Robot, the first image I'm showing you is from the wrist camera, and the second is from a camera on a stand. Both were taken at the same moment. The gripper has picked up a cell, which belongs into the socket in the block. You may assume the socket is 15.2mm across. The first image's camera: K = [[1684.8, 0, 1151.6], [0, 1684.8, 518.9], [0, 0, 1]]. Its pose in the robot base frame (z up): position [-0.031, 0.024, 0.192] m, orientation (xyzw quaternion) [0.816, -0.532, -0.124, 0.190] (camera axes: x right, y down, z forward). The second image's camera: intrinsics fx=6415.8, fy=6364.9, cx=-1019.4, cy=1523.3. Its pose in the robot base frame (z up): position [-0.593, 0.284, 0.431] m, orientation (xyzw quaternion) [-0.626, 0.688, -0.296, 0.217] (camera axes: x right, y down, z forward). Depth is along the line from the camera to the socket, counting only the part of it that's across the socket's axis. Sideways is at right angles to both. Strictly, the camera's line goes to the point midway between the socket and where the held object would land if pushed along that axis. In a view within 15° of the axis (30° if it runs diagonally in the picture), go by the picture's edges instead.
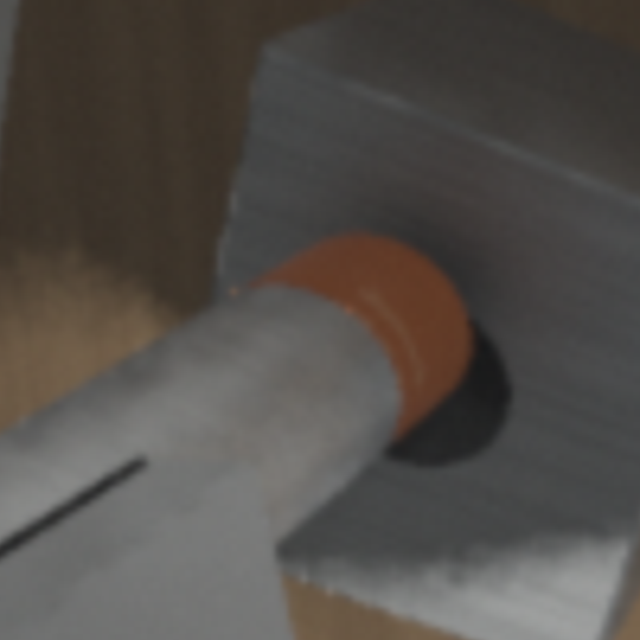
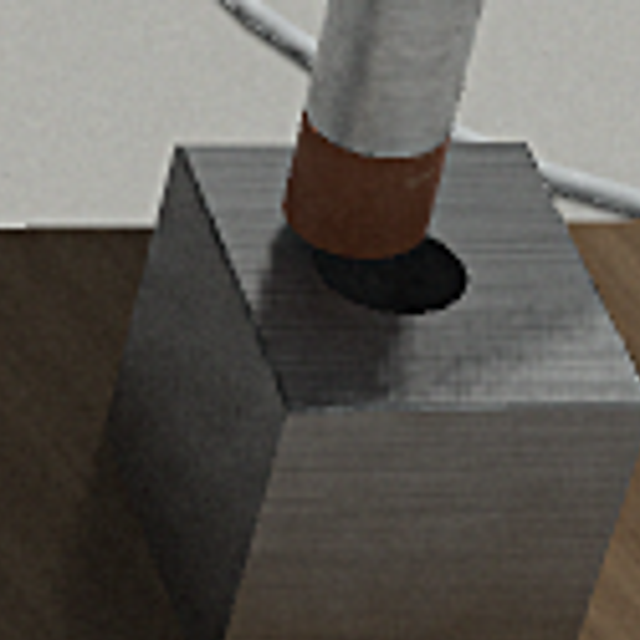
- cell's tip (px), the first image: (380, 322)
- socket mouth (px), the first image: (414, 380)
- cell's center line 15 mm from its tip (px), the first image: (278, 396)
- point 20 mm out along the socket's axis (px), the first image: (300, 487)
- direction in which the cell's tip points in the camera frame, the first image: [0.05, -0.44, 0.90]
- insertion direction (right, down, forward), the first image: [0.00, -0.44, 0.90]
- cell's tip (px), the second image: (355, 216)
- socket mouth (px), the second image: (390, 268)
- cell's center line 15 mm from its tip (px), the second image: (384, 90)
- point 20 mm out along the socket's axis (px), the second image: (439, 96)
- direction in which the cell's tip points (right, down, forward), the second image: [-0.03, 0.66, 0.75]
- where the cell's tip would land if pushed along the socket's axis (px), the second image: (349, 237)
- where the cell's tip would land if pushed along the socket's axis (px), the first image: (393, 311)
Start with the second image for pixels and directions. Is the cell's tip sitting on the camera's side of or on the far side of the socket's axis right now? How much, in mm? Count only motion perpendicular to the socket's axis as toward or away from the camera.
3.4 mm to the far side
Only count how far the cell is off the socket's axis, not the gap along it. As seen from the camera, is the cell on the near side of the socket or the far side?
far
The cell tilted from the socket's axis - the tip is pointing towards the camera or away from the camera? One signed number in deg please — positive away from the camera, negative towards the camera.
2
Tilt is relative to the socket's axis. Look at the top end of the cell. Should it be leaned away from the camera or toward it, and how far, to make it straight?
Away from the camera, 2 degrees
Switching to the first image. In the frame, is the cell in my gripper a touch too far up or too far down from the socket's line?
up
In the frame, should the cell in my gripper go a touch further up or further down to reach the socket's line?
down
